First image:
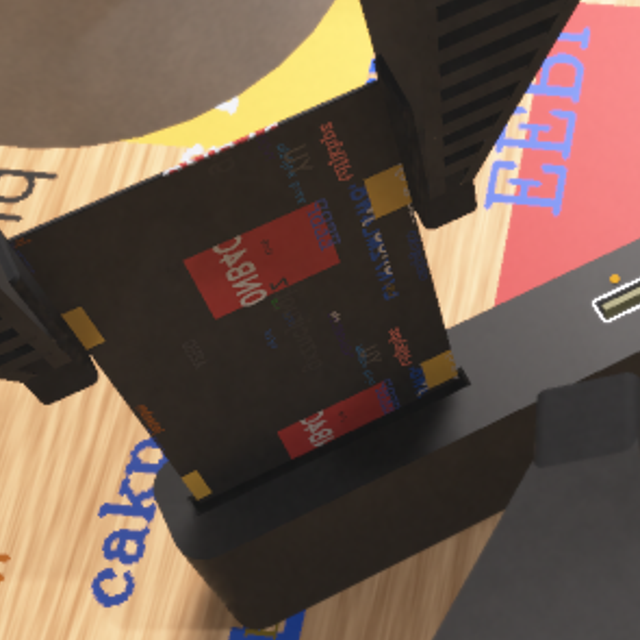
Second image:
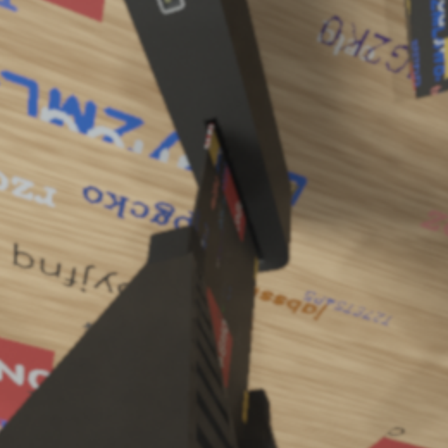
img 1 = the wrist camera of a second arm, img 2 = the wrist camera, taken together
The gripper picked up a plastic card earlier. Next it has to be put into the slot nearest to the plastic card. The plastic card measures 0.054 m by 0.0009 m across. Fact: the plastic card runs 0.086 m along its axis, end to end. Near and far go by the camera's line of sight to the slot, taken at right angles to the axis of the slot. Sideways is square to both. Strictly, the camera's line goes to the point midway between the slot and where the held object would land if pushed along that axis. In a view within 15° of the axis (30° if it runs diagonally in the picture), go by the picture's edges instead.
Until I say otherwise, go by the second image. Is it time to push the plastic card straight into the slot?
Yes. It's lined up and straight, so push it straight in.
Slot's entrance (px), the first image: (331, 440)
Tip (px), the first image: (331, 438)
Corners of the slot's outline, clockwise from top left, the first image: (190, 499), (460, 370), (467, 383), (196, 513)
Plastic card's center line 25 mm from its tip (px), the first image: (301, 375)
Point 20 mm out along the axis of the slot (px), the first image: (307, 390)
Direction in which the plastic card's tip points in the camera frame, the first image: [0.02, 0.42, 0.91]
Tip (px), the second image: (236, 199)
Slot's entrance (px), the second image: (237, 199)
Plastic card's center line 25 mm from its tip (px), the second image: (230, 252)
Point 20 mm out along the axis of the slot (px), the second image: (232, 240)
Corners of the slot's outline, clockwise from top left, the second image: (205, 121), (216, 119), (263, 260), (254, 262)
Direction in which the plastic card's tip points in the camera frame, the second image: [0.09, -0.79, 0.60]
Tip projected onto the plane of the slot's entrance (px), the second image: (236, 199)
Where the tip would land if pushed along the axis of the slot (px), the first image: (331, 439)
